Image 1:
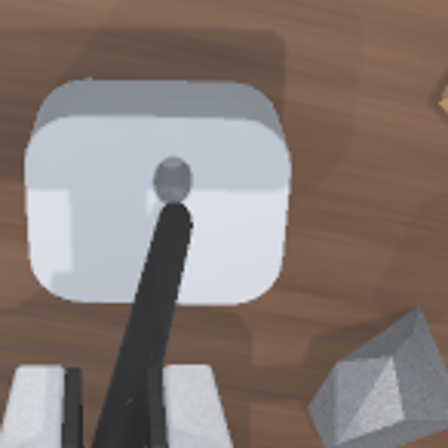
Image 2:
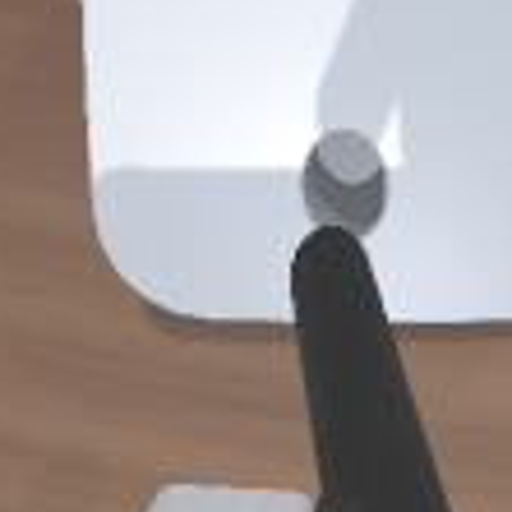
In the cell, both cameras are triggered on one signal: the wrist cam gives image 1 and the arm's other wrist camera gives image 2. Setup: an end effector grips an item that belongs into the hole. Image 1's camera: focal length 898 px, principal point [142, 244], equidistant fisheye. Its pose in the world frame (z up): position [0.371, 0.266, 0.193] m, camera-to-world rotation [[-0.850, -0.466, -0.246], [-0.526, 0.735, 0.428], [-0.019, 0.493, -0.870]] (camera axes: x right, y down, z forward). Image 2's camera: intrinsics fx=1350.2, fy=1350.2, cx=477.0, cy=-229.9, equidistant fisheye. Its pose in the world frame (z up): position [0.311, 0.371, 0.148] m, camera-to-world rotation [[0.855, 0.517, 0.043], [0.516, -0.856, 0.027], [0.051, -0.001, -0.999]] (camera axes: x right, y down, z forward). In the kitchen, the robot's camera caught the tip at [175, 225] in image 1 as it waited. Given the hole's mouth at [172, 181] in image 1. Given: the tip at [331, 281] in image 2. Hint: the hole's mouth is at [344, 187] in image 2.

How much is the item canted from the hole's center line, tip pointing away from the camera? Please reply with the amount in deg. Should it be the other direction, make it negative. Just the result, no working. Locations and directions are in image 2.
1
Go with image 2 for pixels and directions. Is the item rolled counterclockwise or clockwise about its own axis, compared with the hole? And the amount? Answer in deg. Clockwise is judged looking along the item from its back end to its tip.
0°
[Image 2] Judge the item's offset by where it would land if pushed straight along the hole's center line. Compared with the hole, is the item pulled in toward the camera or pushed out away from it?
Pushed out
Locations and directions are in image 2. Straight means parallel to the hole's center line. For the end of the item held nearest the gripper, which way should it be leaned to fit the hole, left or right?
left
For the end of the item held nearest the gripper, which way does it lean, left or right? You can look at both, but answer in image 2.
right
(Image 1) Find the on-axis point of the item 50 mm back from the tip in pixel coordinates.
[132, 391]
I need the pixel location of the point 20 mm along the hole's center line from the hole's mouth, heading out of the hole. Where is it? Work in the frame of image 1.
[174, 227]
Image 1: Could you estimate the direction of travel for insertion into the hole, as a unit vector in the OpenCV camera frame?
[0.02, -0.49, 0.87]
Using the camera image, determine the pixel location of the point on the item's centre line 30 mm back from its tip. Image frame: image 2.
[372, 457]
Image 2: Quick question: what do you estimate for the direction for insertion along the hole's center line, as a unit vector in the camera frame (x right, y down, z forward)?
[-0.05, 0.00, 1.00]
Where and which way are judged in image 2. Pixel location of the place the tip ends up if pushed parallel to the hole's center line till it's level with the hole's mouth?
[343, 200]
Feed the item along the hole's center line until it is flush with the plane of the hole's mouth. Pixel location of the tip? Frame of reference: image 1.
[173, 176]
